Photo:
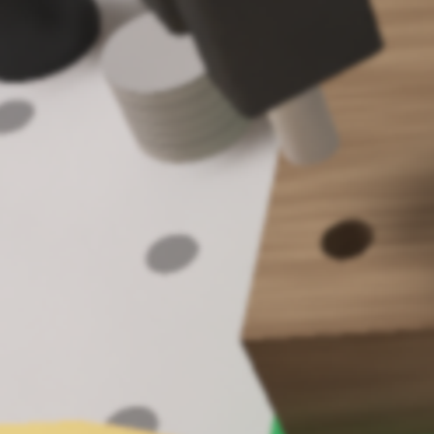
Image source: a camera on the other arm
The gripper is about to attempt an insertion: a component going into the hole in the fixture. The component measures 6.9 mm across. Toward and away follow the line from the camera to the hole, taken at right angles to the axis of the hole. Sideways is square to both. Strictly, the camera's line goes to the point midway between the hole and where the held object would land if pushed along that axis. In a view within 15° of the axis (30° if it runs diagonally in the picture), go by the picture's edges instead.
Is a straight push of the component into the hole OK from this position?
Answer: Yes. It's lined up and straight, so push it straight in.
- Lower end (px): x=311, y=145
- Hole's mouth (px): x=347, y=239
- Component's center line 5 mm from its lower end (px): x=301, y=117
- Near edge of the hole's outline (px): x=354, y=258
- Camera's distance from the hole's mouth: 25.3 cm
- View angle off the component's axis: 47°
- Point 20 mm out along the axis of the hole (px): x=308, y=134
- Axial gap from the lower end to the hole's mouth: 18.0 mm
